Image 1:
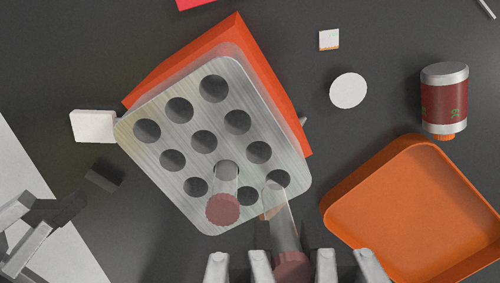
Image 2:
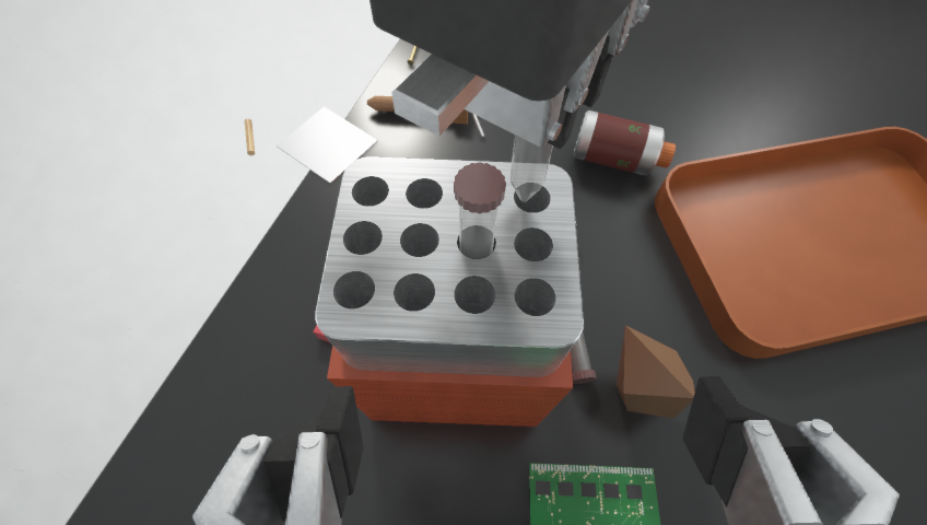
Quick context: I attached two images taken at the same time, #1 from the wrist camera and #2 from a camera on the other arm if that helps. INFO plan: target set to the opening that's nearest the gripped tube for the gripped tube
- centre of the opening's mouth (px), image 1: (277, 179)
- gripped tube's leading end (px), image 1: (270, 181)
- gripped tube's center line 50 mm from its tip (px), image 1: (283, 240)
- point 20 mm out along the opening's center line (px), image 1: (281, 200)
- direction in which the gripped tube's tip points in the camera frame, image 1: [-0.06, -0.42, 0.90]
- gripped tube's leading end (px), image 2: (524, 198)
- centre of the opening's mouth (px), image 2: (532, 197)
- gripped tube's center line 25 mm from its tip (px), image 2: (531, 155)
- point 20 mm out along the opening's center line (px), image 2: (539, 167)
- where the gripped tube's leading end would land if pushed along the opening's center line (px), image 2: (523, 204)
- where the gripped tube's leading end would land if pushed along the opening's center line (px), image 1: (269, 178)
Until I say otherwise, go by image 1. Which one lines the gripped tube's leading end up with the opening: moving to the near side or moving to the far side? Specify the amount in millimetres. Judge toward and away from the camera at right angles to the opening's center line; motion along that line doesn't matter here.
far side, 2.2 mm
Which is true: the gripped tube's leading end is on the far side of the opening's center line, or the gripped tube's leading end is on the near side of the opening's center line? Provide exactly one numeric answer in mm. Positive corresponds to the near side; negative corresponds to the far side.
+2.2
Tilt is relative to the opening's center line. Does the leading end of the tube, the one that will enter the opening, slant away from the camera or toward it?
away
